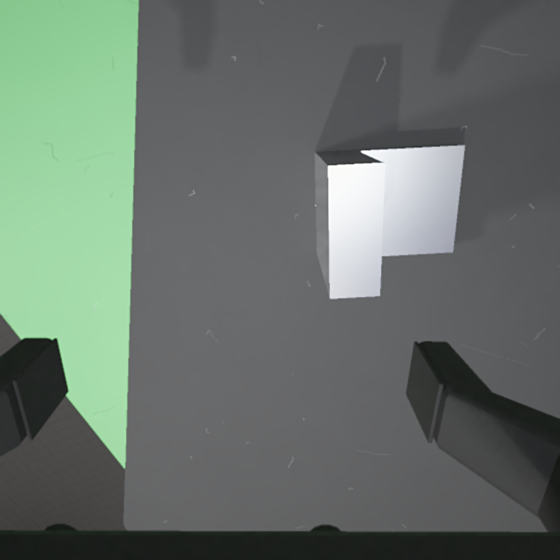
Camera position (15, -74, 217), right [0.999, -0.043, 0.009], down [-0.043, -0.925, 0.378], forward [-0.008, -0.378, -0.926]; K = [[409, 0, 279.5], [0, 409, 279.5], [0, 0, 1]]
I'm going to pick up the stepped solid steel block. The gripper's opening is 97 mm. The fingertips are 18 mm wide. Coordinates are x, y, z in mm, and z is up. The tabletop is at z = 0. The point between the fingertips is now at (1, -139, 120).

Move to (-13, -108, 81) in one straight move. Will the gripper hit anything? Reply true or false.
false
